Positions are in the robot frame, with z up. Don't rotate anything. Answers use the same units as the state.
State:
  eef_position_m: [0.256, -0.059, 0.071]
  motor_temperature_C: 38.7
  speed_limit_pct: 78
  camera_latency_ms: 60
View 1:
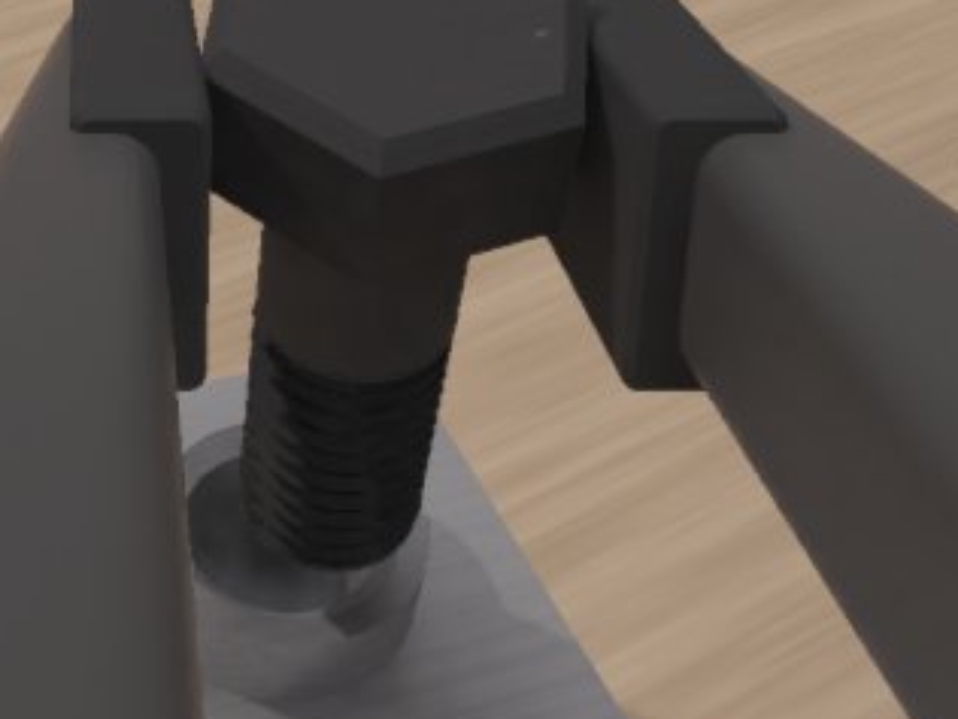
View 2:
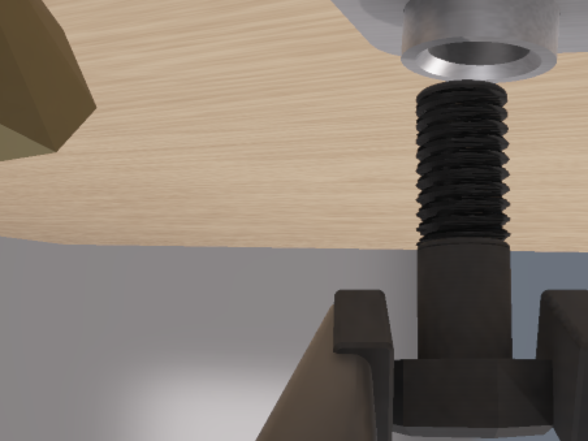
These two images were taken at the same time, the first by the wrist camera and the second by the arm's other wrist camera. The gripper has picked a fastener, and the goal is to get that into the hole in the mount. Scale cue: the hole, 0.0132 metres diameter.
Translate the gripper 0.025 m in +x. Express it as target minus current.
[0.025, 0.000, 0.000]
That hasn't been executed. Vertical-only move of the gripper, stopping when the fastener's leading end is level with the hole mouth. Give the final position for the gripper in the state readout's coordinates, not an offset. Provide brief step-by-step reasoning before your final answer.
Now at [0.256, -0.059, 0.071]
Move by [0.000, 0.000, -0.005]
x: 0.256 + 0.000 = 0.256
y: -0.059 + 0.000 = -0.059
z: 0.071 - 0.005 = 0.066
Final answer: [0.256, -0.059, 0.066]
